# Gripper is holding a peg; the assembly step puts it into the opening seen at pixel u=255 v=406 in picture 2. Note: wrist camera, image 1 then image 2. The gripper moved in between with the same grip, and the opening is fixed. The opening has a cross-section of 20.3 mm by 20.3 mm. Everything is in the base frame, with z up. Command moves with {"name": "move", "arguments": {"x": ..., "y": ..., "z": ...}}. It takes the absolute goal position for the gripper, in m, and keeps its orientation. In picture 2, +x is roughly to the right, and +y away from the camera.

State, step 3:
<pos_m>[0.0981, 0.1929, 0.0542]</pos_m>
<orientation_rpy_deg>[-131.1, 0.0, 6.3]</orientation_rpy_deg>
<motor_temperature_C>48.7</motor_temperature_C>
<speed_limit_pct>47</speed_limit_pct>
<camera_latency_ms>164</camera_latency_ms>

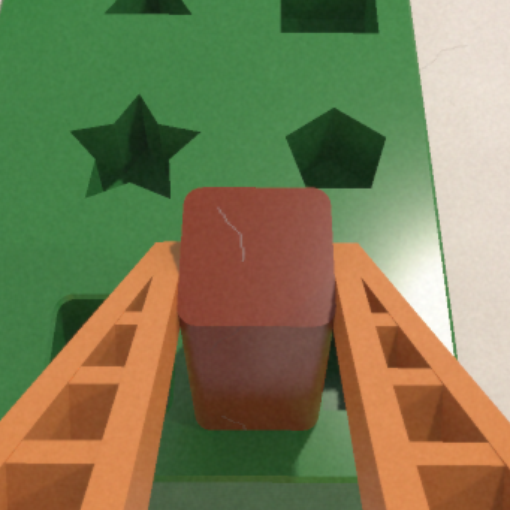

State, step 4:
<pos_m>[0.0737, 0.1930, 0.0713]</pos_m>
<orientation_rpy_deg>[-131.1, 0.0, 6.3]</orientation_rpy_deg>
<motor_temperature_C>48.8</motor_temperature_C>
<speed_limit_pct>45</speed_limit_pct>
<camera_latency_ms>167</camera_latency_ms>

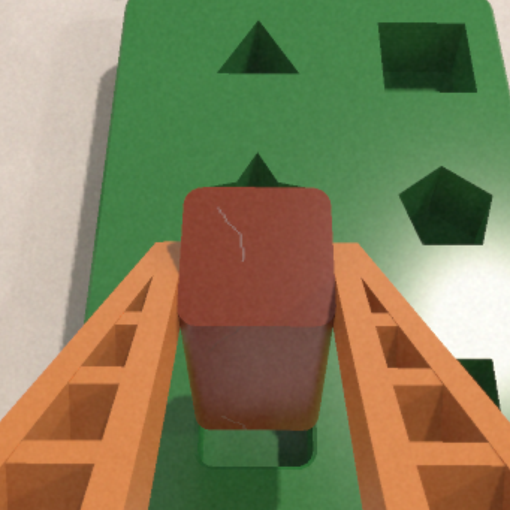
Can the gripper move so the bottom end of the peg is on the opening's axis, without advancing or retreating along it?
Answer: {"name": "move", "arguments": {"x": 0.0735, "y": 0.1929, "z": 0.0713}}
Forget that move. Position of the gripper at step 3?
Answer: [0.0981, 0.1929, 0.0542]
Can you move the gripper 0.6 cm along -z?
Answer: {"name": "move", "arguments": {"x": 0.0737, "y": 0.1930, "z": 0.0653}}
